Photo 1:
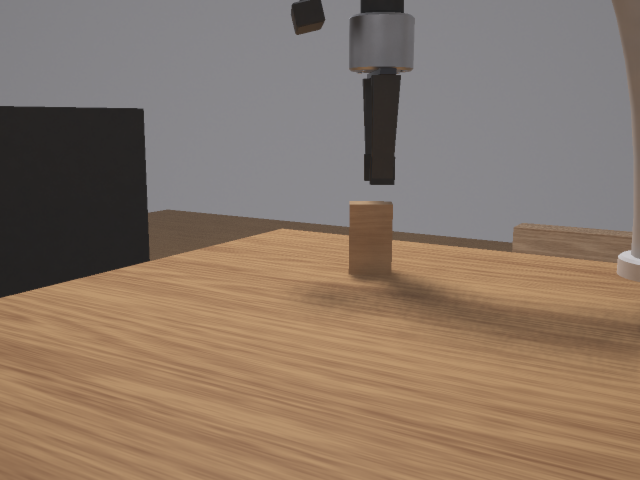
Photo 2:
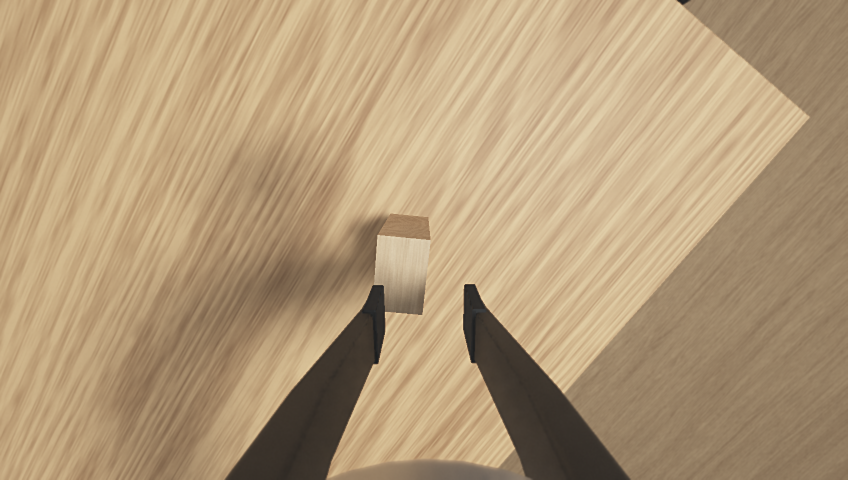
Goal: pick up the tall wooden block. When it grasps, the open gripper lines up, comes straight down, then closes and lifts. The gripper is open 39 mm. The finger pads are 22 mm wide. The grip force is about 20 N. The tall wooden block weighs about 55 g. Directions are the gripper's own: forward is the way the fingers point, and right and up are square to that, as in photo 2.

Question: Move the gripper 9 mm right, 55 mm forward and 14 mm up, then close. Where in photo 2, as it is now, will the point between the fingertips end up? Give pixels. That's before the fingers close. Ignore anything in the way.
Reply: (437, 251)

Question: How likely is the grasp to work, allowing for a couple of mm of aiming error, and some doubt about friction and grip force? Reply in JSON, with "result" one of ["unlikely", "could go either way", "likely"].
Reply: {"result": "unlikely"}
